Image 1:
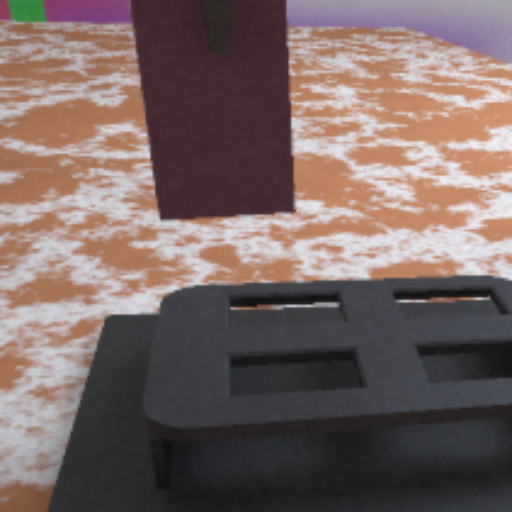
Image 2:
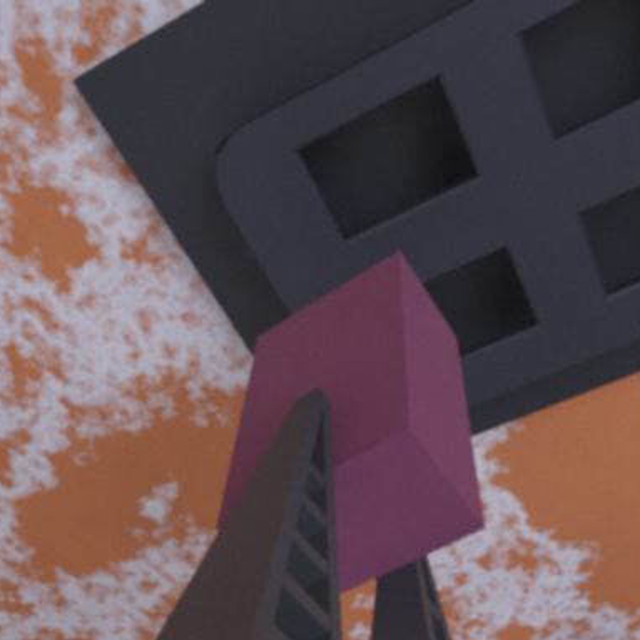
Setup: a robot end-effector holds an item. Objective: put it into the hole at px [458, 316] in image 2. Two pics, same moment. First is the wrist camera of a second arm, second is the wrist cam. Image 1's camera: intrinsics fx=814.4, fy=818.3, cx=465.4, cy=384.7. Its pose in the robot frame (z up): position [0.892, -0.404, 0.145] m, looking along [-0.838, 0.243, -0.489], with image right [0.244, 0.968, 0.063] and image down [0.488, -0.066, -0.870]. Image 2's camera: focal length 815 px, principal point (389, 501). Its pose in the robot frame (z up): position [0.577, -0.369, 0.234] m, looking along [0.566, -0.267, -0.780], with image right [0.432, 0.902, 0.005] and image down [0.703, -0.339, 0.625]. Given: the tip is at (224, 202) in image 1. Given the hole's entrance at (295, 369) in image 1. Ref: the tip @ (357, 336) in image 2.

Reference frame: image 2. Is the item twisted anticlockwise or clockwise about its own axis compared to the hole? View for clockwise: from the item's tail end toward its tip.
Anticlockwise
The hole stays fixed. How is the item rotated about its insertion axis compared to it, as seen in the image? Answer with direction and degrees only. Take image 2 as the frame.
counterclockwise 7 degrees
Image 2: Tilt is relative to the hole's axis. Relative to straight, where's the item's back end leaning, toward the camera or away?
It's leaning away from the camera.
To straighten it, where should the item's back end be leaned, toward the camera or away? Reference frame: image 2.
It should be leaned toward the camera.
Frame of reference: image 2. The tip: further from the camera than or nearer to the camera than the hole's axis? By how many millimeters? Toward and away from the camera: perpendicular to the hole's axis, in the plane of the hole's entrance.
Nearer, 17.8 mm
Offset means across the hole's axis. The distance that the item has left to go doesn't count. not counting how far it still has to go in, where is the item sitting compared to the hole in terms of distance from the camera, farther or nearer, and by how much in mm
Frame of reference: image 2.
nearer, 17.8 mm
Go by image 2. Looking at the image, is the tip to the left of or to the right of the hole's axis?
Left
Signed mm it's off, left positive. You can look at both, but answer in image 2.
25.1 mm
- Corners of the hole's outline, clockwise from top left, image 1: (229, 354), (353, 347), (364, 385), (229, 394)
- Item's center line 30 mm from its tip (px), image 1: (214, 95)
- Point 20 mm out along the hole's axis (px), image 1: (292, 307)
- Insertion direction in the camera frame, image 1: [-0.06, 0.87, 0.49]
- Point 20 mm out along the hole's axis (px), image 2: (464, 352)
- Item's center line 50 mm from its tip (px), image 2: (352, 479)
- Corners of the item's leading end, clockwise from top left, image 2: (257, 336), (399, 250), (456, 337), (320, 411)
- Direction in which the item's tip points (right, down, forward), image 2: [-0.01, -0.65, 0.76]
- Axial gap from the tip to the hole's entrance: 42.4 mm
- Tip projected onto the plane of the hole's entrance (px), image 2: (361, 261)
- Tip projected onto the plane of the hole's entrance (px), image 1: (235, 334)
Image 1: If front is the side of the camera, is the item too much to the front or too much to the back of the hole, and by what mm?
Too much to the back, 25.6 mm.
